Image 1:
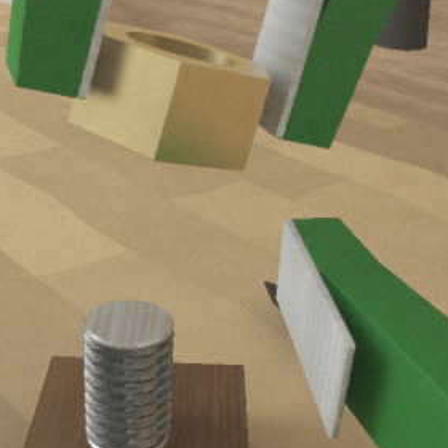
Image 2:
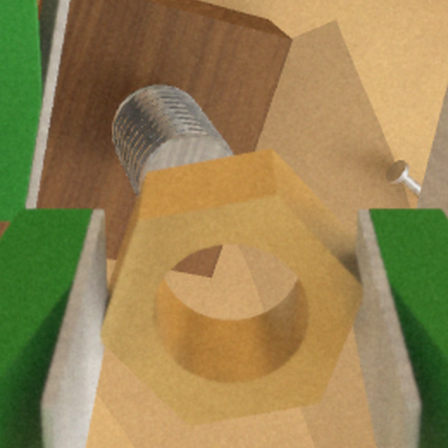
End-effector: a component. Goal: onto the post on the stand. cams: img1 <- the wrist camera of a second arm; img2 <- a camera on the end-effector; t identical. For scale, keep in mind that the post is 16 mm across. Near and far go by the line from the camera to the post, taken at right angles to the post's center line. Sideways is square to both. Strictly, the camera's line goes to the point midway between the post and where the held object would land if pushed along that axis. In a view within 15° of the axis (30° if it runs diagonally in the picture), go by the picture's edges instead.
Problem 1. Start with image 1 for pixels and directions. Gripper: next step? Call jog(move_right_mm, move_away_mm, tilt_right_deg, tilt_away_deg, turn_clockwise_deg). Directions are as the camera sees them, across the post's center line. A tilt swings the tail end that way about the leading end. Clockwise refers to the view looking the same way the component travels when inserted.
jog(-4.2, 4.0, -14, -4, 0)
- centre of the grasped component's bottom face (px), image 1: (157, 135)
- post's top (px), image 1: (128, 320)
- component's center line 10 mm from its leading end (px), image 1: (175, 71)
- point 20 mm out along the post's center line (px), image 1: (129, 213)
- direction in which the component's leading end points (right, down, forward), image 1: [-0.24, 0.94, 0.25]
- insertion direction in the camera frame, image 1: [0.01, 0.95, 0.32]
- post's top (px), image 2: (190, 183)
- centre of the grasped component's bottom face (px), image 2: (231, 257)
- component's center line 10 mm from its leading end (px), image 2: (231, 298)
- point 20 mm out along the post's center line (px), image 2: (224, 240)
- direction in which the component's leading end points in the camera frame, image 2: [0.00, -0.32, 0.95]
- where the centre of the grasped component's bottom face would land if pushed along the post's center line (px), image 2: (169, 154)
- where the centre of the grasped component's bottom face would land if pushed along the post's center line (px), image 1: (153, 333)
